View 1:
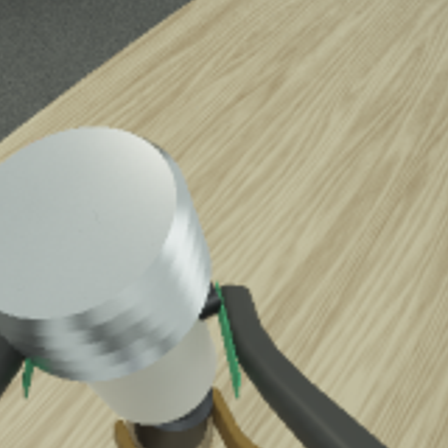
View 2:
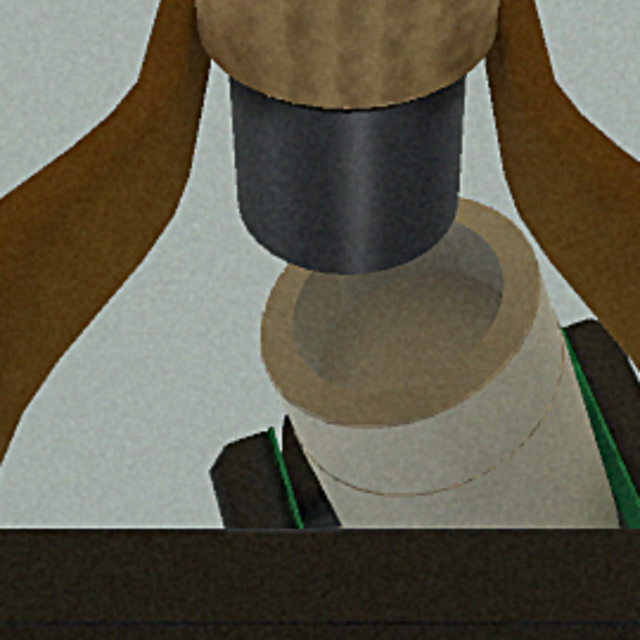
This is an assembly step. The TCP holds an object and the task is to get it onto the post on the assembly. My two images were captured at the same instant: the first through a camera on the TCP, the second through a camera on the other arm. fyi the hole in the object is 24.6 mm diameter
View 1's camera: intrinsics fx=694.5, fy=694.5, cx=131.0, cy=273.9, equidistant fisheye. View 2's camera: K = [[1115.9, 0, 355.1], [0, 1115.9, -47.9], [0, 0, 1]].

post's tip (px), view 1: (173, 391)
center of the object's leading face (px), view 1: (155, 365)
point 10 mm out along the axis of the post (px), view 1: (175, 374)
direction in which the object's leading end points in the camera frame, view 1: [0.27, 0.50, 0.82]
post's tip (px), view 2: (348, 206)
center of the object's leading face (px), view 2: (396, 297)
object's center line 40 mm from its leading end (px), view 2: (481, 508)
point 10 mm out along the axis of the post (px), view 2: (348, 276)
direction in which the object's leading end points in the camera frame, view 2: [-0.29, -0.83, -0.48]
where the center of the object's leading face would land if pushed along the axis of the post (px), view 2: (398, 195)
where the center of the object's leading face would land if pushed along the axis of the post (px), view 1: (154, 393)
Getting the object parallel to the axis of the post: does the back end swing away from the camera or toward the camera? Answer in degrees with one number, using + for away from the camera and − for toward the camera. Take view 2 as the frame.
-0.4
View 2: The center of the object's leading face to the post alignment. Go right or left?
left
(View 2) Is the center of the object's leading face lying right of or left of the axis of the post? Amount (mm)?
right, 5.3 mm
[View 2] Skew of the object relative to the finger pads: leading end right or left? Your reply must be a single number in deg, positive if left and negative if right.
15.8
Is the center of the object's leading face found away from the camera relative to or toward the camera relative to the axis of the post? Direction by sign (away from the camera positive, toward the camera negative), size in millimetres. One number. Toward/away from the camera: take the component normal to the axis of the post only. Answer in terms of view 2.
1.8
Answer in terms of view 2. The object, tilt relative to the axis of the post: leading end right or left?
left
